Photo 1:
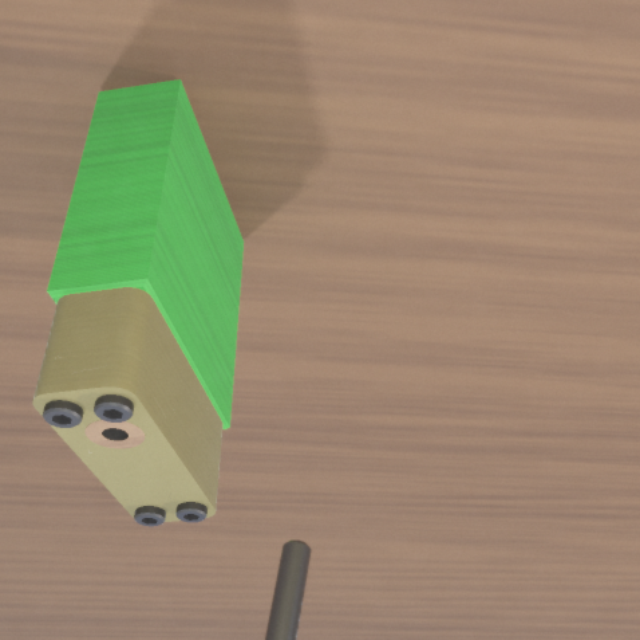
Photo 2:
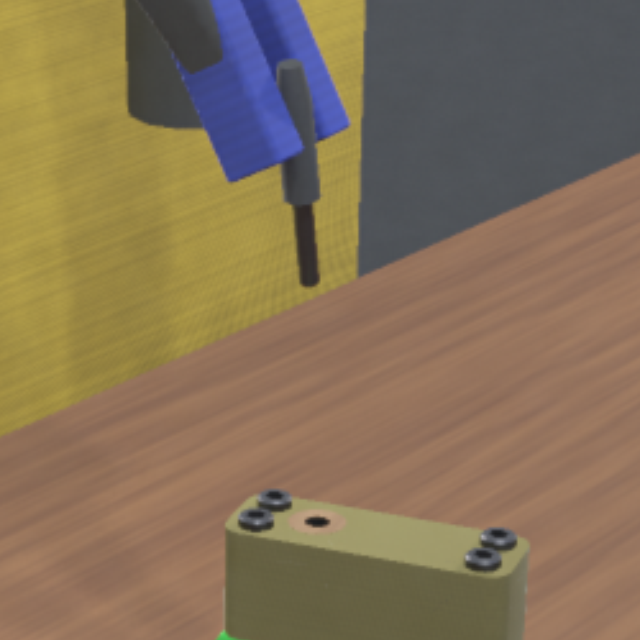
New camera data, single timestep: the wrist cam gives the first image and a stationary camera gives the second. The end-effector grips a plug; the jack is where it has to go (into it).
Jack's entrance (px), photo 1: (115, 434)
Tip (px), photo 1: (297, 544)
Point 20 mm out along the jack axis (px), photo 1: (97, 539)
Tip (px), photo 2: (309, 284)
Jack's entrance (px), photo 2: (317, 522)
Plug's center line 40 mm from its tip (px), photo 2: (291, 86)
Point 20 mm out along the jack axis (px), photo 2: (319, 419)
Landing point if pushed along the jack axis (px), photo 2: (306, 433)
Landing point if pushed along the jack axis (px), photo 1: (300, 361)

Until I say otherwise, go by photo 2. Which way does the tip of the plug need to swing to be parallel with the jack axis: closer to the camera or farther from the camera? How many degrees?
Closer, 7 degrees

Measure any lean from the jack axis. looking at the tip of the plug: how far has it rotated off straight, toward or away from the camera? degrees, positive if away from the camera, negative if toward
+7°

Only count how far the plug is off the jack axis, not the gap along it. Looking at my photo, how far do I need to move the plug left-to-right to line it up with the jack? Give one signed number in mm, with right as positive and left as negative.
+2.4 mm

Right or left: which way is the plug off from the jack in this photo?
It's off to the left.

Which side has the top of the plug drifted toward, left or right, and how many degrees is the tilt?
Left, 6°

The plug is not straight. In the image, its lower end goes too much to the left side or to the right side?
right

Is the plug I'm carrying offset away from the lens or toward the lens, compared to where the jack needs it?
It's offset away from the lens.

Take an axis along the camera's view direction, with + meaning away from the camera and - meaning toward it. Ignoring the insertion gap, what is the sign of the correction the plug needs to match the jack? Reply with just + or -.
-
